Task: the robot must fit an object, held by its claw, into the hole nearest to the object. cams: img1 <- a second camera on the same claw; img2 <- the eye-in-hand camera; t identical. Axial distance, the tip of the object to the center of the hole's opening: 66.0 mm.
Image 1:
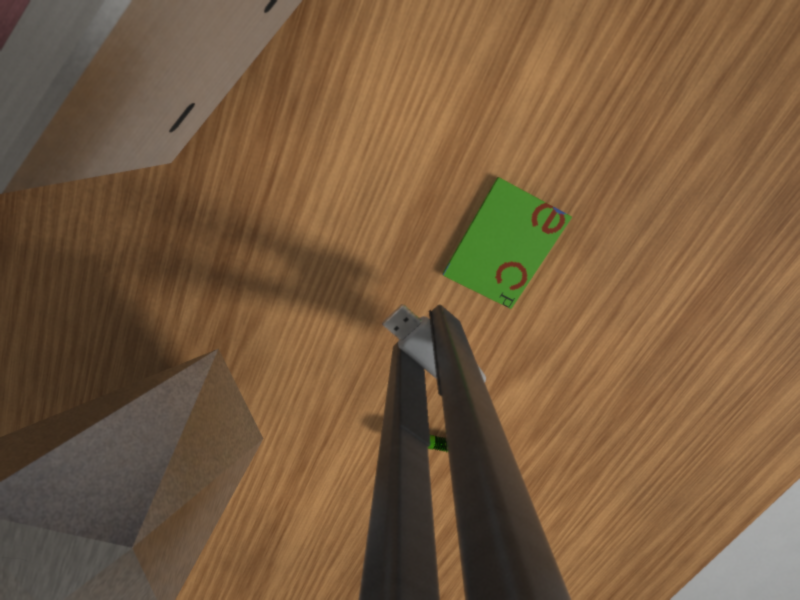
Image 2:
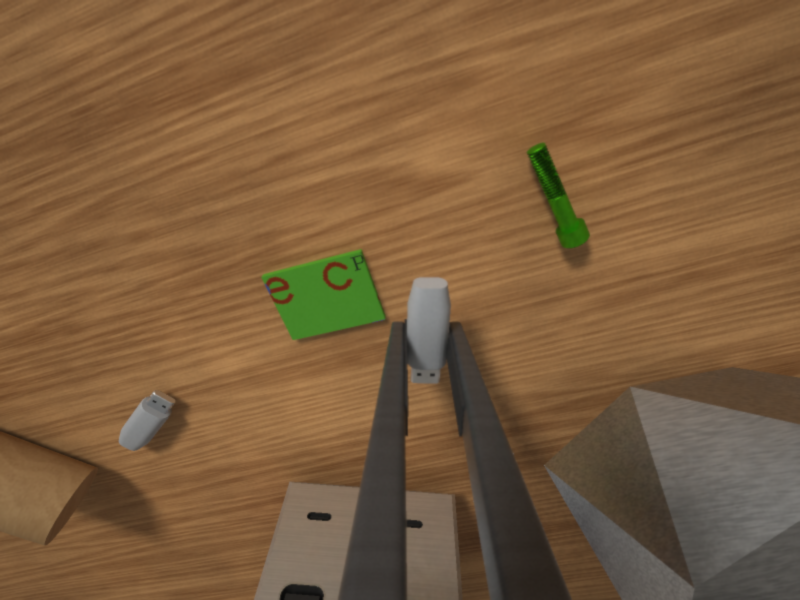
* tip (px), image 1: (392, 313)
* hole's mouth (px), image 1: (182, 117)
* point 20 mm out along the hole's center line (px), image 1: (252, 185)
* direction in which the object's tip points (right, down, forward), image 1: [-0.72, -0.64, -0.25]
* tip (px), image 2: (425, 381)
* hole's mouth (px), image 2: (410, 523)
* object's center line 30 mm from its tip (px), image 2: (430, 288)
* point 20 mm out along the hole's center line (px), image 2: (415, 487)
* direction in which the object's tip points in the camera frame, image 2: [-0.01, 0.86, 0.51]
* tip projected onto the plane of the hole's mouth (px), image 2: (408, 521)
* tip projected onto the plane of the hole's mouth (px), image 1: (186, 115)

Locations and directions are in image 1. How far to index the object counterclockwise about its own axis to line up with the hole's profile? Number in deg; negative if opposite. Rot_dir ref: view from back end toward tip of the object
-2

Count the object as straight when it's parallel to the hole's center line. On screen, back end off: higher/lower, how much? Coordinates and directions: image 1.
Higher, 3°

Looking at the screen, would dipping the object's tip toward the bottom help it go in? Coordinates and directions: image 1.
No

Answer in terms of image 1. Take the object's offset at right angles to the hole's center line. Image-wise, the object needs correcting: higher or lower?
Lower

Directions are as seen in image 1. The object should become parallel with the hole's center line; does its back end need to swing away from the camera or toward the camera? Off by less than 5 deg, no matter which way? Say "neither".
neither

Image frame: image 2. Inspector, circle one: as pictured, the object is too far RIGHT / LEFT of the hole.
Left

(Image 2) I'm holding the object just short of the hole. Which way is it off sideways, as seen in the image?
Left.
